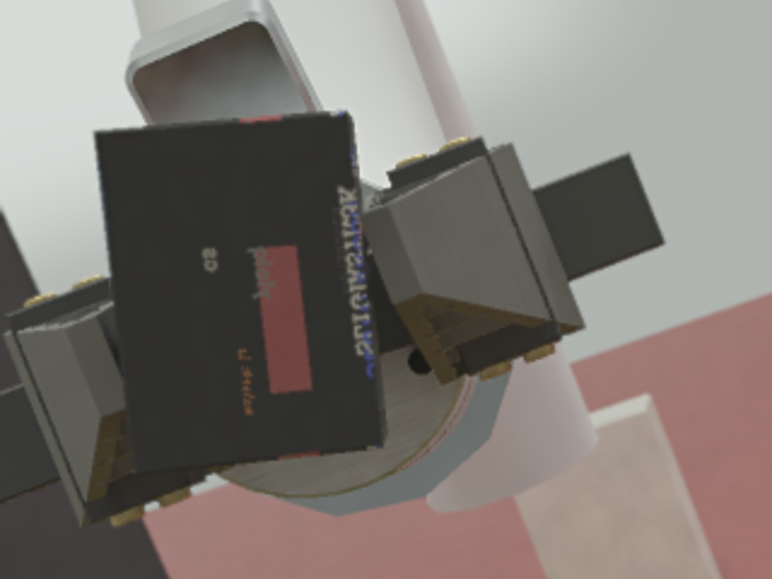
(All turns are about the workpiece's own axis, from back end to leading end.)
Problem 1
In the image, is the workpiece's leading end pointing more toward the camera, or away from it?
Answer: toward

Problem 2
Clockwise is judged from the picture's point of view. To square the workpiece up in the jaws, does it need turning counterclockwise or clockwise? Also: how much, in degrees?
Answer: counterclockwise, 16 degrees

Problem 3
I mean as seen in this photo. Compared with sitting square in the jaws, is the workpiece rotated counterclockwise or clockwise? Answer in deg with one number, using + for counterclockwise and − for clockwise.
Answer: -16

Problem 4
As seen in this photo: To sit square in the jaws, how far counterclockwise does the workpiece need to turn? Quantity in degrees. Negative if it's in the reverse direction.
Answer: 16

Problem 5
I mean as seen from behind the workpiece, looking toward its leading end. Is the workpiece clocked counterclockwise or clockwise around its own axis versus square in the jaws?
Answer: counterclockwise
